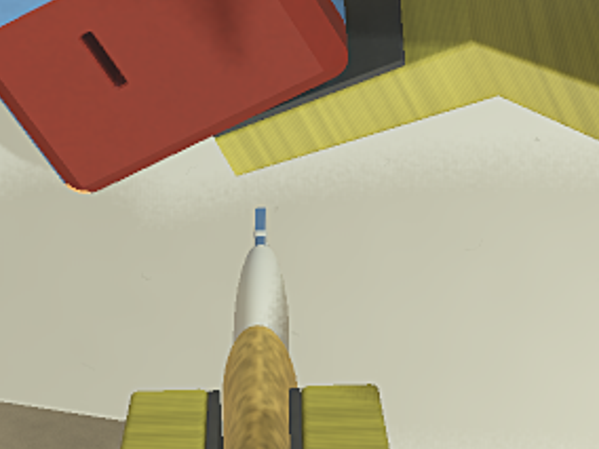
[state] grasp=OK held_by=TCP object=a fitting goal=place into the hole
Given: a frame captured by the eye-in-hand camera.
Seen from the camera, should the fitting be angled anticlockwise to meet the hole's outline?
Yes
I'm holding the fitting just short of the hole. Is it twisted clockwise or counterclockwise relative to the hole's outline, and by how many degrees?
Clockwise, 28 degrees.
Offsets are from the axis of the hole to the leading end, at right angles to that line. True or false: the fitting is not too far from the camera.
False
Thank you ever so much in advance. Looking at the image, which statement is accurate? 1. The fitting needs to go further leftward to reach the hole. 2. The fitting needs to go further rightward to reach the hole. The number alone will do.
1
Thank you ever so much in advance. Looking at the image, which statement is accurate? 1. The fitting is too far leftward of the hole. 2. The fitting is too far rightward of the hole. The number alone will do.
2
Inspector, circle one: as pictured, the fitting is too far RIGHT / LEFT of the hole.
Right
